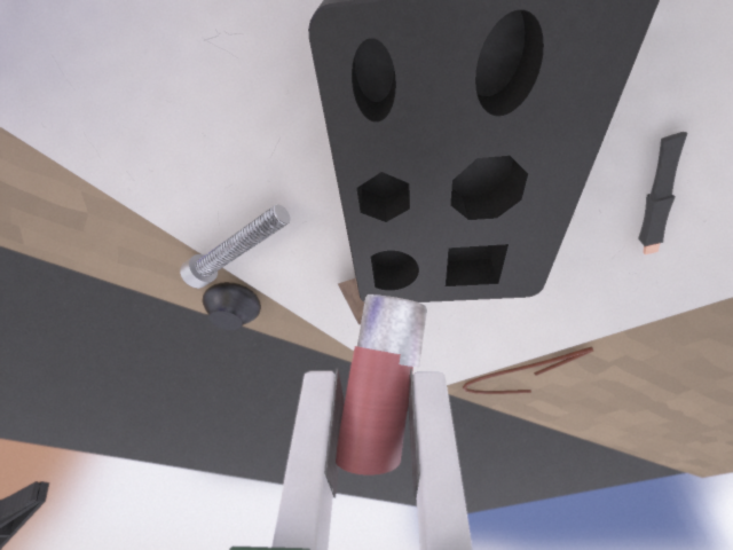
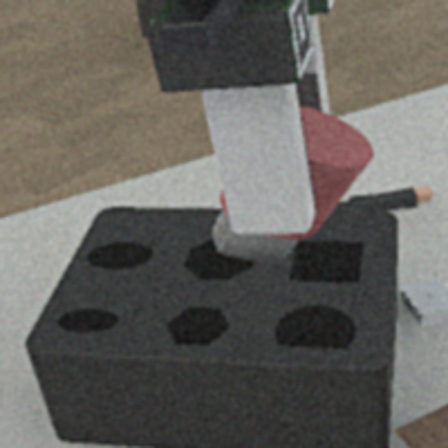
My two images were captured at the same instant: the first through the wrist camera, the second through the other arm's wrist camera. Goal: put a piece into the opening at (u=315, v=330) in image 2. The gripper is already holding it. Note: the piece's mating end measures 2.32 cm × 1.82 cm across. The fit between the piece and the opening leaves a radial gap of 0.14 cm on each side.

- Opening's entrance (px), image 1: [390, 271]
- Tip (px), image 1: [393, 301]
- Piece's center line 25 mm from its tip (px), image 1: [382, 376]
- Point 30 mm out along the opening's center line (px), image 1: [391, 326]
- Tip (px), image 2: [248, 242]
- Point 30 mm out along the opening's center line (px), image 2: [310, 255]
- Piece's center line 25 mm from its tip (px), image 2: [281, 194]
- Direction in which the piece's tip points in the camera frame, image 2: [-0.37, 0.53, 0.77]
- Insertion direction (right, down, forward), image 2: [0.10, 0.80, 0.60]
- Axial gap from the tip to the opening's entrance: 33.0 mm
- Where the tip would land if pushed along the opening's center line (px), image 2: [258, 324]
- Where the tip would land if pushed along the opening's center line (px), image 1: [391, 239]
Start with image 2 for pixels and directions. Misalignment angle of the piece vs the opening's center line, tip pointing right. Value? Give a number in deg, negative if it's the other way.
-26.8
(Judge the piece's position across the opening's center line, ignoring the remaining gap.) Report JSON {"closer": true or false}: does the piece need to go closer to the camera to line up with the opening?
{"closer": true}
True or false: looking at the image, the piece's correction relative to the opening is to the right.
True
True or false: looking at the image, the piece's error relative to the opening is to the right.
False
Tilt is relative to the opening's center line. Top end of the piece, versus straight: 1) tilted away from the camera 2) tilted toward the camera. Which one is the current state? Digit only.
2
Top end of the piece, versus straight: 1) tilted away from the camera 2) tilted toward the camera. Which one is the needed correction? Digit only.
1
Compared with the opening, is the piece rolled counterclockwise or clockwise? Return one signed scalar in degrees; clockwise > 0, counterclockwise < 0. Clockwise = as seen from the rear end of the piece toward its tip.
-12.6
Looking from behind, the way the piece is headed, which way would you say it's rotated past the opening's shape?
Counterclockwise.
